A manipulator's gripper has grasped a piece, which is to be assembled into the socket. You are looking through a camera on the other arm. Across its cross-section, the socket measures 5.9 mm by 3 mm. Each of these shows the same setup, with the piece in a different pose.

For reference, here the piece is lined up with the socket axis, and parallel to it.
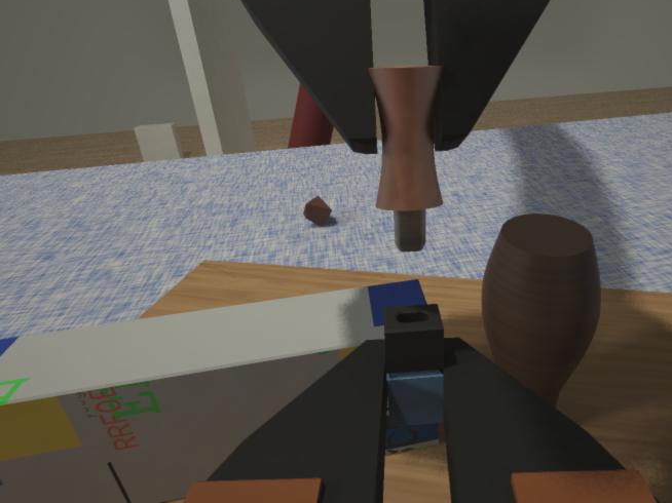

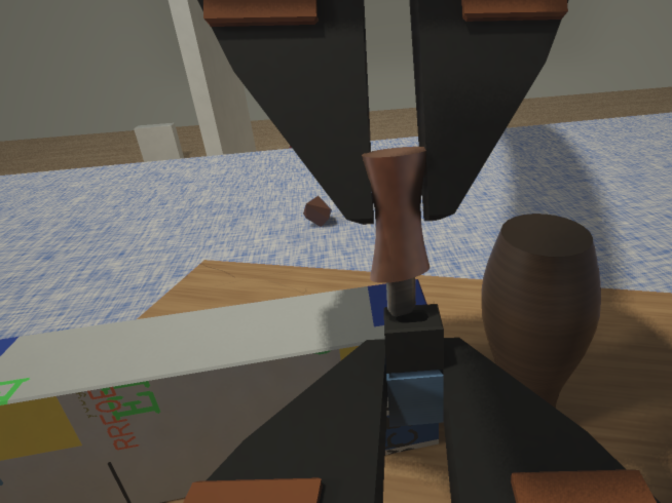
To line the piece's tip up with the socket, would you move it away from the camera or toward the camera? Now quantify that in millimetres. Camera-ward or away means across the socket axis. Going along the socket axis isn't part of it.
0 mm
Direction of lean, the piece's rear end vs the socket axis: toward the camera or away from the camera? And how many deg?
0 degrees
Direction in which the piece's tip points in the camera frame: [0.02, 0.94, 0.34]

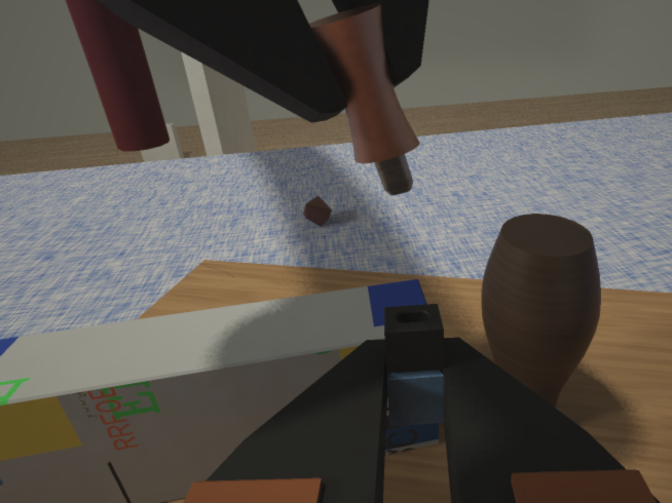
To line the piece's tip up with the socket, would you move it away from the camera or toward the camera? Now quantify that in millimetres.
Toward, 5 mm
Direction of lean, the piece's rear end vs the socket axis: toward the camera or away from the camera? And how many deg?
Toward, 16 degrees
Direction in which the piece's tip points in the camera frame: [0.25, 0.78, 0.57]

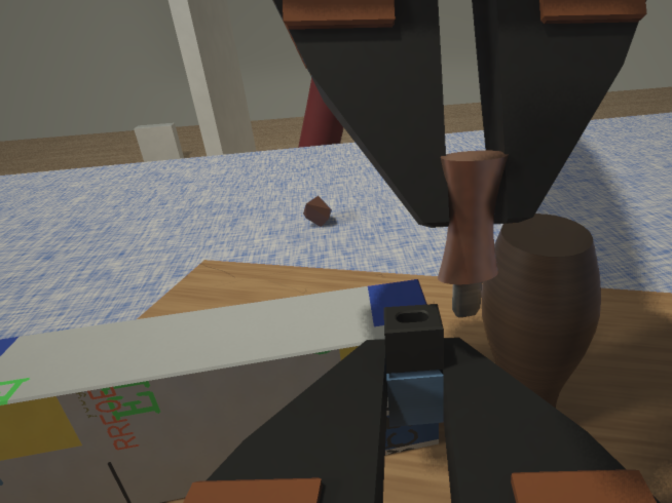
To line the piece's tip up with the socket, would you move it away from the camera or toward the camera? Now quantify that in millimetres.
Toward, 1 mm
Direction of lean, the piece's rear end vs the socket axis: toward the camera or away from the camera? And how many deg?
Toward, 2 degrees
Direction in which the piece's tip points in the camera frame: [0.00, 0.93, 0.37]

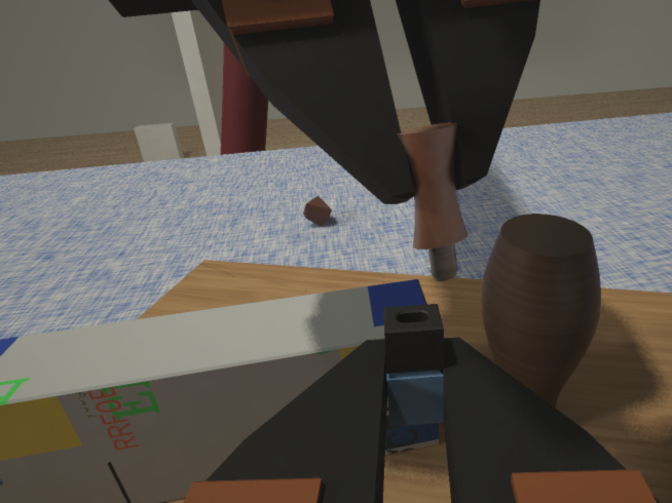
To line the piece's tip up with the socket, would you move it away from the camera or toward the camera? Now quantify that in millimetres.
Toward, 8 mm
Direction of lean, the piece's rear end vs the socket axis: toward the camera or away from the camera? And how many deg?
Away, 1 degree
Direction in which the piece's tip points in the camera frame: [0.13, 0.94, 0.32]

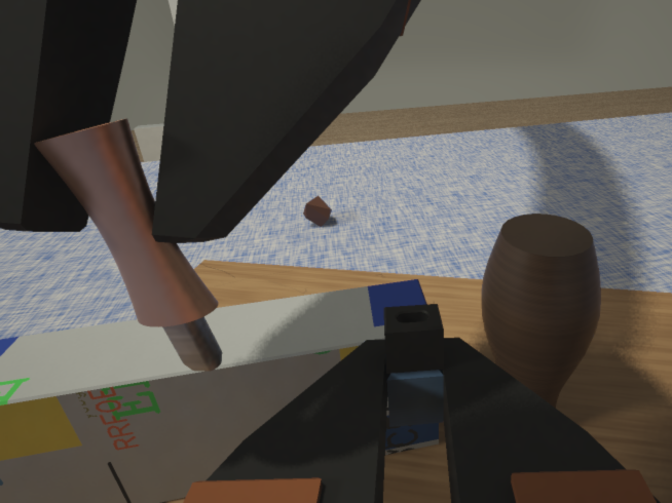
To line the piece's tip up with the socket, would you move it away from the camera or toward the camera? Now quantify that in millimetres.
Away, 16 mm
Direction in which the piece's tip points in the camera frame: [0.24, 0.91, 0.35]

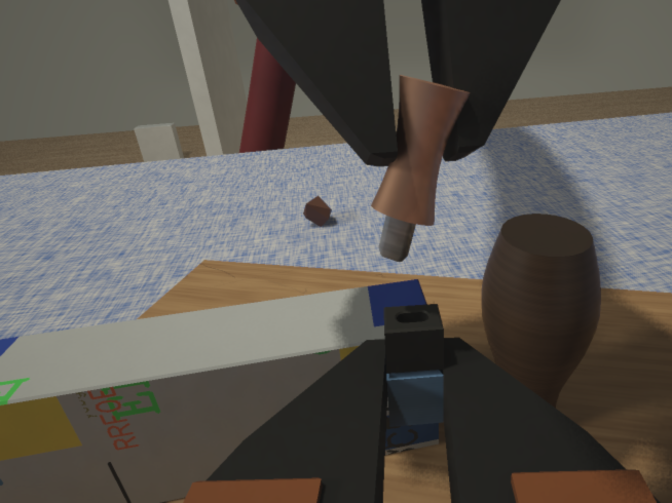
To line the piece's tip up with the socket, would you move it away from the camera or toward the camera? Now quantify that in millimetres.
0 mm
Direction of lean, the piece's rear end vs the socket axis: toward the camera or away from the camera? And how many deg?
0 degrees
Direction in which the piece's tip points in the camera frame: [-0.23, 0.92, 0.31]

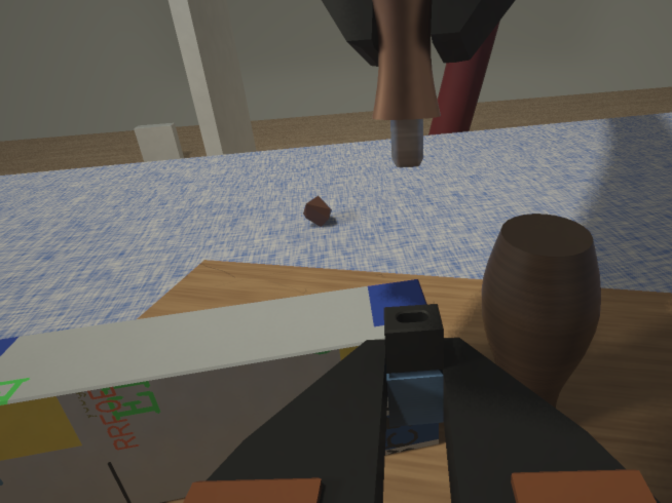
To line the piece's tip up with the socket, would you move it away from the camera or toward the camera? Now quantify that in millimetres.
Toward, 4 mm
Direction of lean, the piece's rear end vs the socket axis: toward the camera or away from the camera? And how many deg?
0 degrees
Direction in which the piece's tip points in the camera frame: [0.02, 0.94, 0.34]
